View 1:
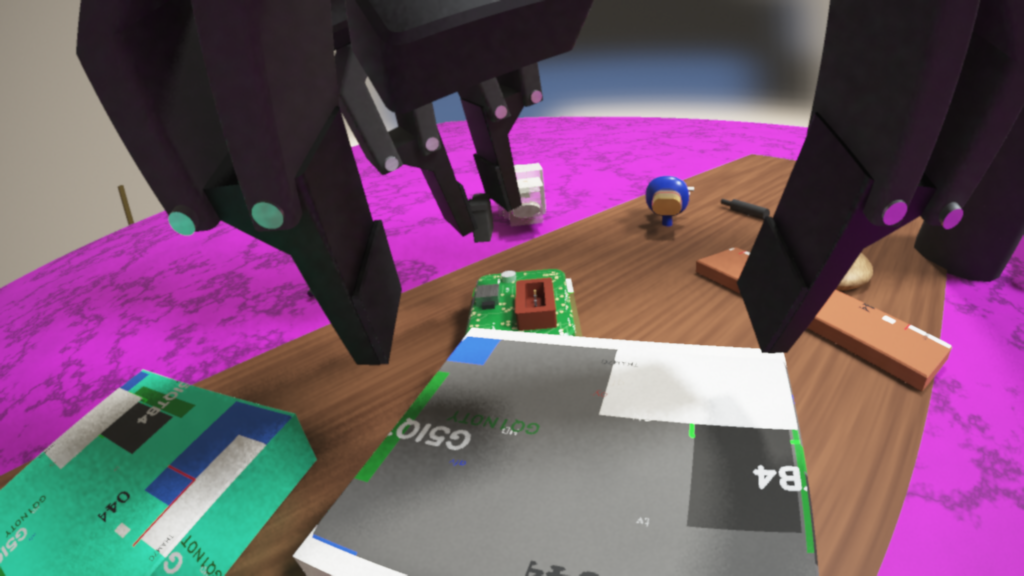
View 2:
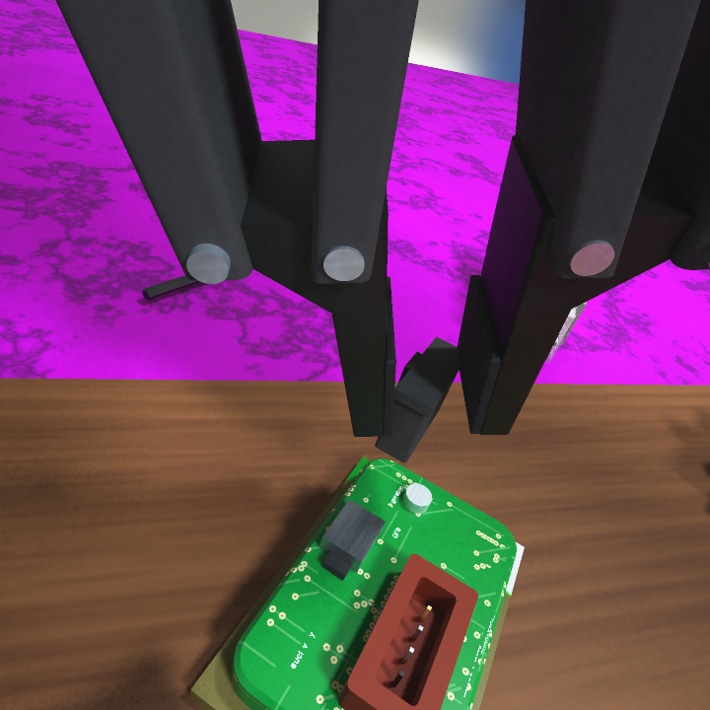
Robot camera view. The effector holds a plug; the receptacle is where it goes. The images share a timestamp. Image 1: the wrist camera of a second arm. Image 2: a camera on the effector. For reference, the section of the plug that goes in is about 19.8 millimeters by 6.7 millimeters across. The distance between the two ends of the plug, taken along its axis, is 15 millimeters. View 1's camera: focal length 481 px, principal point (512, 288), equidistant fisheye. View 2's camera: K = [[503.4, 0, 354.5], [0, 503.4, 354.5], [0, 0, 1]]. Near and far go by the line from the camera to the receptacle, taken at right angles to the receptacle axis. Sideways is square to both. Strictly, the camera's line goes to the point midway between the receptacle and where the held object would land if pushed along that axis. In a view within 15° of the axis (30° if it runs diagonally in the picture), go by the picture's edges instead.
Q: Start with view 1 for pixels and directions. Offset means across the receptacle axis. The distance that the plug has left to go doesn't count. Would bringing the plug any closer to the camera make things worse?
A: No
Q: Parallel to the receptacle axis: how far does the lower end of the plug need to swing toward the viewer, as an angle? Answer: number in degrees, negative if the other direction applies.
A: -1
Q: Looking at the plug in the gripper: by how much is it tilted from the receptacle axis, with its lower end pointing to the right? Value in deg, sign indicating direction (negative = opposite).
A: -1
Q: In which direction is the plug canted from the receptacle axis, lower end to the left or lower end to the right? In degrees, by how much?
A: 1° left
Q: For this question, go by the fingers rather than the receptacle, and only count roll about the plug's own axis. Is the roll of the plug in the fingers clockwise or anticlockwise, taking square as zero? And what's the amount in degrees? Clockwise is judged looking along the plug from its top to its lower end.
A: 28° clockwise
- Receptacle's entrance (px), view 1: (534, 294)
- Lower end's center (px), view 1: (484, 234)
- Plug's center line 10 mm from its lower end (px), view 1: (481, 211)
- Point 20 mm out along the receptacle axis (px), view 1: (529, 243)
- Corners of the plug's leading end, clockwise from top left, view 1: (478, 228), (493, 227), (490, 241), (473, 243)
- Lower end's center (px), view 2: (408, 426)
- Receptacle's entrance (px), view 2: (419, 634)
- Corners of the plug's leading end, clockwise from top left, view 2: (412, 394), (440, 409), (404, 465), (373, 447)
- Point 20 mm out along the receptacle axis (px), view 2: (460, 574)
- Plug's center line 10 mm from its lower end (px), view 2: (425, 390)
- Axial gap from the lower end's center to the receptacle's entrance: 15.6 mm
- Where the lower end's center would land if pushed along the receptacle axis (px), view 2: (388, 475)
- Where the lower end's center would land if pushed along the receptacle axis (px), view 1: (489, 269)
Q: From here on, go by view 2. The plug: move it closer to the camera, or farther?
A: Closer
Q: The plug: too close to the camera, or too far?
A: Too far
